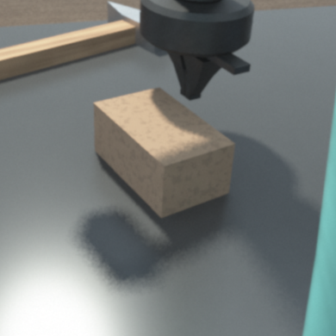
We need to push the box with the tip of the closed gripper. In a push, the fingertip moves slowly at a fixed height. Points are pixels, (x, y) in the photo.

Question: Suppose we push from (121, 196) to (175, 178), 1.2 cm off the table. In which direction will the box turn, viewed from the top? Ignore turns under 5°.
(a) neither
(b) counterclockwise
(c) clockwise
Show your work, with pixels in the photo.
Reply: In the photo, it goes mostly right.
The center of mass is at (160, 147). Projected to the push's height, it's at (159, 156).
The push's line passes below the center of mass.
Pushing right, below the center of mass, turns it counterclockwise.
Answer: b
